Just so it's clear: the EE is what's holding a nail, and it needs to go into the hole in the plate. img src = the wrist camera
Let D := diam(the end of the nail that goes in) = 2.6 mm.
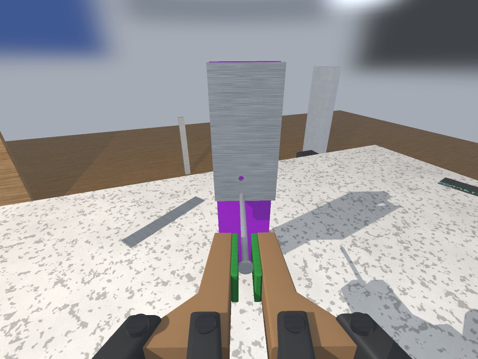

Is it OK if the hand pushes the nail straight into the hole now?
Yes. It's lined up and straight, so guide it straight in.
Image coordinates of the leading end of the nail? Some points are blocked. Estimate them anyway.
x=241, y=192
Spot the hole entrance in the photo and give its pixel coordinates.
x=241, y=178
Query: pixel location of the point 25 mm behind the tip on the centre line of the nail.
x=243, y=221
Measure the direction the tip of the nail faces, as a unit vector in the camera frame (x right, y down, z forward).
[-0.02, -0.46, 0.89]
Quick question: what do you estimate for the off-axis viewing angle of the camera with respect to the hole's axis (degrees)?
27
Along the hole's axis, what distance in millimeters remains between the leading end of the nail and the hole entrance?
16.6 mm
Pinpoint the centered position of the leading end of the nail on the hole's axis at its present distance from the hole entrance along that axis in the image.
x=242, y=192
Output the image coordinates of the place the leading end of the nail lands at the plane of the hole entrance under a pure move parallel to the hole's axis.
x=241, y=178
